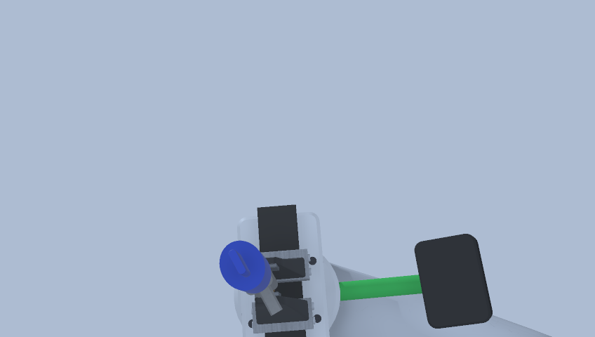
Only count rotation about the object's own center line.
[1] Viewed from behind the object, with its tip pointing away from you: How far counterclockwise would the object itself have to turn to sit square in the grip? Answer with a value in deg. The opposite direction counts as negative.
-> 25.2
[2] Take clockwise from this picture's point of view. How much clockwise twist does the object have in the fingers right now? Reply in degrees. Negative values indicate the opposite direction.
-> -25.2
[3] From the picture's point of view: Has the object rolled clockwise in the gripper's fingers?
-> No
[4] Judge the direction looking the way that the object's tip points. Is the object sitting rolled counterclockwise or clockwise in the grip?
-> Clockwise
